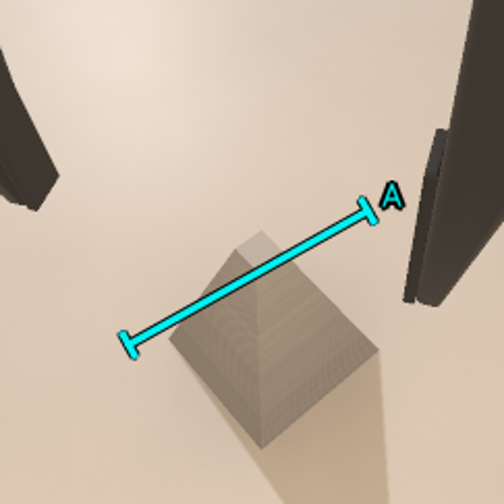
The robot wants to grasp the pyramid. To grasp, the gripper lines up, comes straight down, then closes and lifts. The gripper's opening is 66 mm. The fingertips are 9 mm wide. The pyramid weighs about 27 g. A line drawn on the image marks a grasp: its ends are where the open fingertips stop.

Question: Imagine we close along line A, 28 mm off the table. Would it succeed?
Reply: Yes.
